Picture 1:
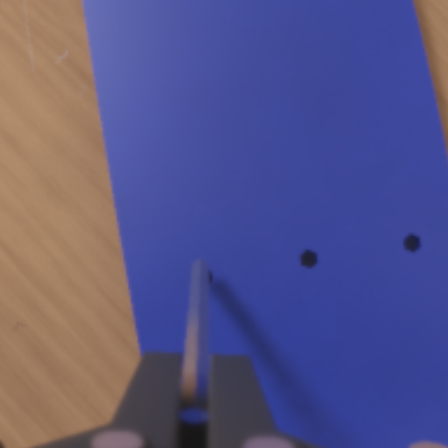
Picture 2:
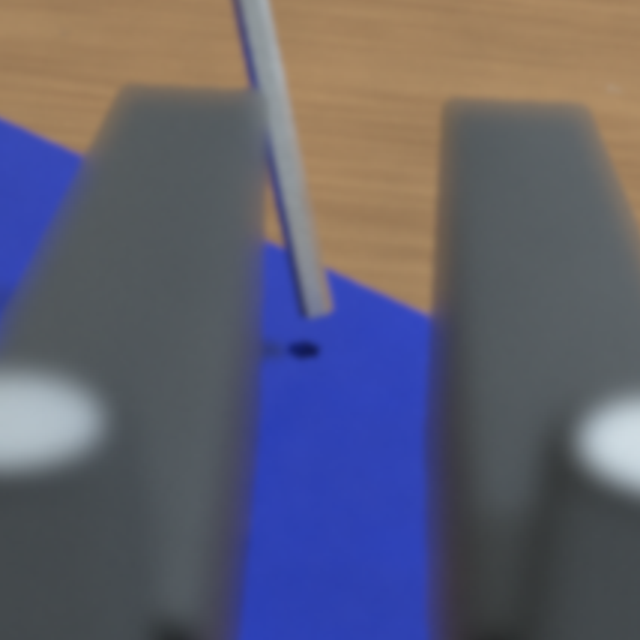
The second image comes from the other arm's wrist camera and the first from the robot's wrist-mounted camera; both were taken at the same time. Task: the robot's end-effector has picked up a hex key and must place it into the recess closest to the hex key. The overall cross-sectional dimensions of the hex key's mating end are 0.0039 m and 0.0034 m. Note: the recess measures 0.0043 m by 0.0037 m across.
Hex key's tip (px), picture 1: (200, 267)
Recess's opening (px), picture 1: (203, 276)
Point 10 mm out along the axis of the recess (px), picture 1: (200, 274)
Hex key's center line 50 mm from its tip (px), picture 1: (196, 354)
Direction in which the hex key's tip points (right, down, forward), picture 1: [-0.01, -0.42, 0.91]
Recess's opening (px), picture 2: (303, 349)
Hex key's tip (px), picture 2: (316, 314)
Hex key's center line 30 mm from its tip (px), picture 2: (262, 58)
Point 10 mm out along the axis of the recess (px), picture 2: (306, 273)
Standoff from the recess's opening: 0.0054 m
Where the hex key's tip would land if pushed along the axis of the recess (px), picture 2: (314, 355)
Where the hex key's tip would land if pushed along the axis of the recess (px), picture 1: (201, 269)
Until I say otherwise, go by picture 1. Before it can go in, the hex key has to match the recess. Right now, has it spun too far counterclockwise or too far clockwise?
clockwise
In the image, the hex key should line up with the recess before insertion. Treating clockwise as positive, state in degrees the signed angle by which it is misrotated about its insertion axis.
+13°
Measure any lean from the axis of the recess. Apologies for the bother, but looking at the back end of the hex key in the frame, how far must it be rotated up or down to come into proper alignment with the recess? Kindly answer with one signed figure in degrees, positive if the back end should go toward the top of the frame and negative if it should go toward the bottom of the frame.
+19°
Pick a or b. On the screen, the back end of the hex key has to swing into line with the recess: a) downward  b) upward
b
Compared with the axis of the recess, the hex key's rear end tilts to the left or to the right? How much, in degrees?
Right, 3°
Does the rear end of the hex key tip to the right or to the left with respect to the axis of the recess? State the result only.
Right
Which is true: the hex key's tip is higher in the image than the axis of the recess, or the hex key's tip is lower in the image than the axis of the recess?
Higher
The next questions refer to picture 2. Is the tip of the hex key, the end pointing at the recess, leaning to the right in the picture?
Yes
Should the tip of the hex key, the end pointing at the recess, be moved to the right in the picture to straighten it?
No
